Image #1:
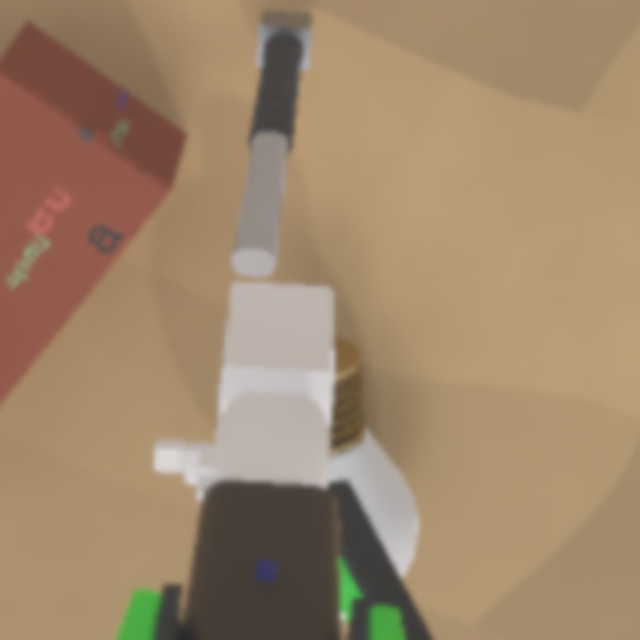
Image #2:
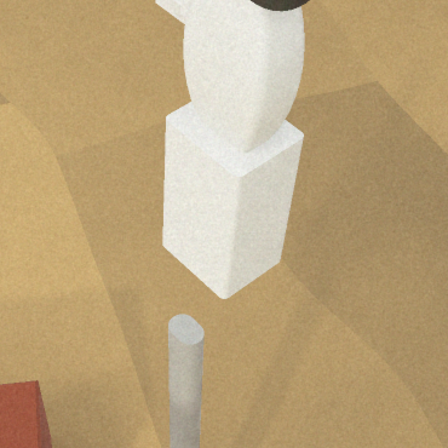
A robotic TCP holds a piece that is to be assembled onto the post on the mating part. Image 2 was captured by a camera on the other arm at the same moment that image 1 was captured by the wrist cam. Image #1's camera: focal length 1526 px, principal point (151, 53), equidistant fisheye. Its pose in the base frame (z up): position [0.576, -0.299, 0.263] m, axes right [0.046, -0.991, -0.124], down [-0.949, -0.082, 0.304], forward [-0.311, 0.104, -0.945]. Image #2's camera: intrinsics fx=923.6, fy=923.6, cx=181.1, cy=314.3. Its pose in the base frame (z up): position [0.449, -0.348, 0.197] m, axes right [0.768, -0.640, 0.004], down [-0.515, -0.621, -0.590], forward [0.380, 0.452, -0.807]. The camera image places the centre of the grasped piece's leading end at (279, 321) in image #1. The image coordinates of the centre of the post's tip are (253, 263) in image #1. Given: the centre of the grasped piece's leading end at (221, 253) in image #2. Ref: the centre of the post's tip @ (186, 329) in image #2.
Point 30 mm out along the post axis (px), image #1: (235, 387)
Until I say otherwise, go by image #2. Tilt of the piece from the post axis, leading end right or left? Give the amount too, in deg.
Left, 2°
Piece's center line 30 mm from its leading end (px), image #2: (243, 40)
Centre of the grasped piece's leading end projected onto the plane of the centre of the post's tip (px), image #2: (215, 340)
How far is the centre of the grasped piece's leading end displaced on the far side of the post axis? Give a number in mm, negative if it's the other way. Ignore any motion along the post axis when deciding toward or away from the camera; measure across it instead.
-2
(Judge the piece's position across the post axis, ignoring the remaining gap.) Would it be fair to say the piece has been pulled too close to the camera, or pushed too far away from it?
pulled
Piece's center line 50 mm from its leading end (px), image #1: (263, 596)
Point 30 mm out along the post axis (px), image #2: (188, 167)
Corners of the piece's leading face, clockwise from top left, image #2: (160, 245), (218, 207), (282, 261), (223, 302)
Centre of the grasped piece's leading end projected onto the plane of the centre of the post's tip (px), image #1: (286, 252)
